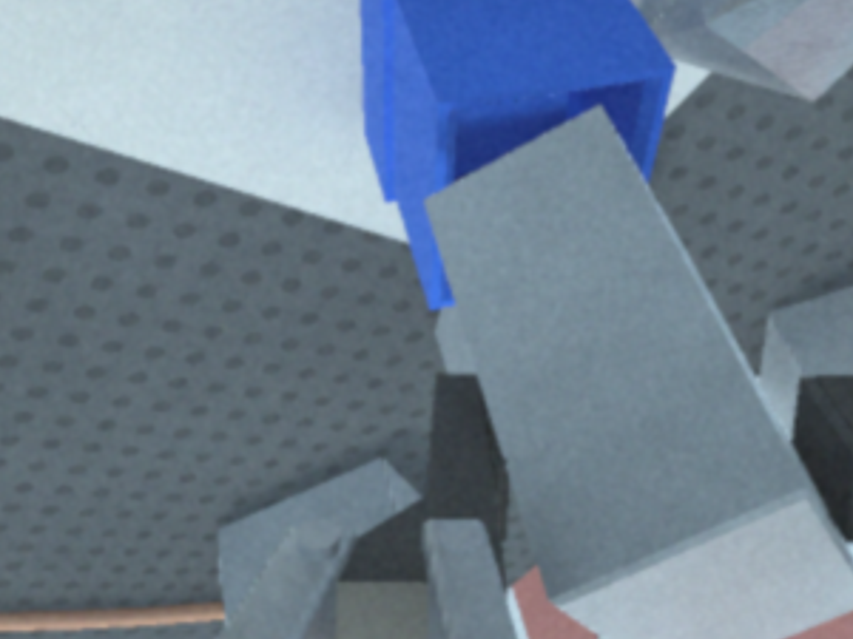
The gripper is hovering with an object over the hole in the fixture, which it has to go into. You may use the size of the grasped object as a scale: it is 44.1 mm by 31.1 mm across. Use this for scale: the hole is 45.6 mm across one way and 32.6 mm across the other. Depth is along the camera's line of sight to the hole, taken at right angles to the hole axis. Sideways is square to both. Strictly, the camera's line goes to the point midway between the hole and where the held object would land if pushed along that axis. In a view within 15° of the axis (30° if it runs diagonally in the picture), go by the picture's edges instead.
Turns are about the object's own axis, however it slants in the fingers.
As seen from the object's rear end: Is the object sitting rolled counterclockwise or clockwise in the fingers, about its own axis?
Counterclockwise
